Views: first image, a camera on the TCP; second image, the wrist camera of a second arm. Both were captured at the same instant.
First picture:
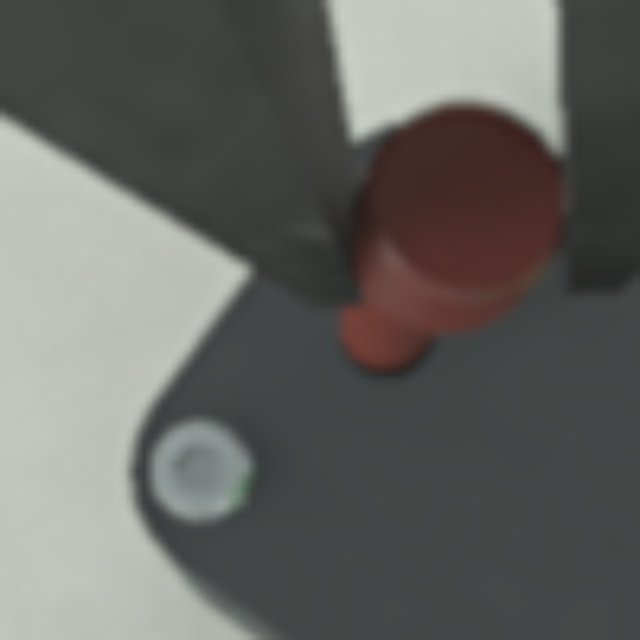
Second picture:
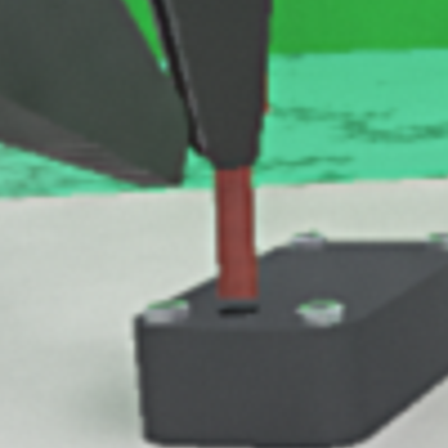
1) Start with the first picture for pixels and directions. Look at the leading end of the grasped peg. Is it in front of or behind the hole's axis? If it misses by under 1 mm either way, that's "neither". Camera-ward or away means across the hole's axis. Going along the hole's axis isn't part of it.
neither
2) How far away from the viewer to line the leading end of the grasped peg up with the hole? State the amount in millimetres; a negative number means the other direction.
0.0
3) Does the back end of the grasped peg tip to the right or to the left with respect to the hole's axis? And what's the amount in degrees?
right, 9.7 deg
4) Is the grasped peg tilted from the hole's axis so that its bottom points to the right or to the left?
left
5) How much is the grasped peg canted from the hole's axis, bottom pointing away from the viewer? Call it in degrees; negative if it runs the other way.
+6.6
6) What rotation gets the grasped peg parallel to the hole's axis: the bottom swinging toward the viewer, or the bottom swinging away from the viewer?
toward
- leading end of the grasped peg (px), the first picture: [385, 325]
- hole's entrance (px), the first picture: [388, 332]
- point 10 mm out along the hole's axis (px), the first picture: [377, 290]
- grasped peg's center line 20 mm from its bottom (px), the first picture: [430, 257]
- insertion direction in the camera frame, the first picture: [0.07, 0.28, 0.96]
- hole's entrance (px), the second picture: [238, 310]
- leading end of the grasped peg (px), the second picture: [237, 297]
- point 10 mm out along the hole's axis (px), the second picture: [233, 240]
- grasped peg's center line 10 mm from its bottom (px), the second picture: [235, 225]
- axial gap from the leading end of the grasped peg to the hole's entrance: 1.9 mm
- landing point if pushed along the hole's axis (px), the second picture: [239, 311]
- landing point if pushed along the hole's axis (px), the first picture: [387, 332]
